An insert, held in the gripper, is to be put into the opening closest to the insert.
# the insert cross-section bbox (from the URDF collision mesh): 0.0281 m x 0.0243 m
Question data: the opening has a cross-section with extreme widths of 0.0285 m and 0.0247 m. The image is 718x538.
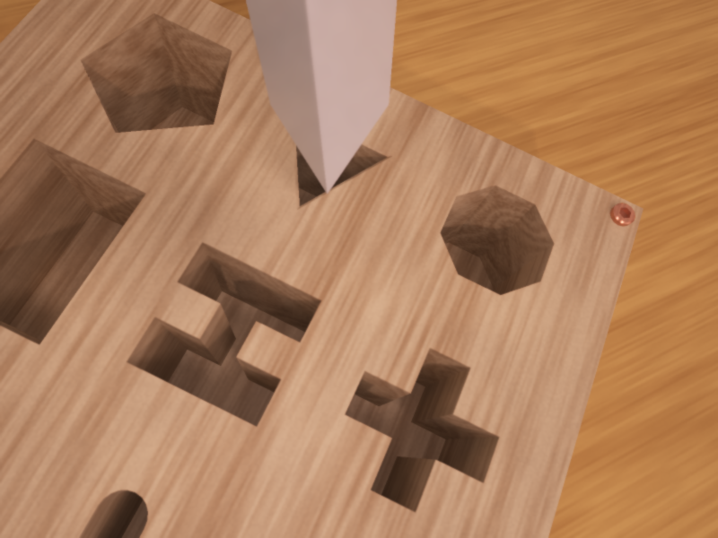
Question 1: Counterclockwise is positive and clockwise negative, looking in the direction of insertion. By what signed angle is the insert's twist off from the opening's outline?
+25°
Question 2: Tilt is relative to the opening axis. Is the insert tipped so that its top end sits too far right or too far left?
left
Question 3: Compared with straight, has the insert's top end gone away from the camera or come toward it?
Away
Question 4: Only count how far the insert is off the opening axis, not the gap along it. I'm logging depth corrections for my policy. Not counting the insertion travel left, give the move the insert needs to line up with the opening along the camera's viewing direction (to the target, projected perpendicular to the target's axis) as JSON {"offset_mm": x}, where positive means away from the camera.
{"offset_mm": 4.7}
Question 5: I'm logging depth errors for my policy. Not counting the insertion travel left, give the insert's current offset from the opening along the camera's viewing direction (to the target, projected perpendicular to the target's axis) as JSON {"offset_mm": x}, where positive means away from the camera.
{"offset_mm": -4.7}
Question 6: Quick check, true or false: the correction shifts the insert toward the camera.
False
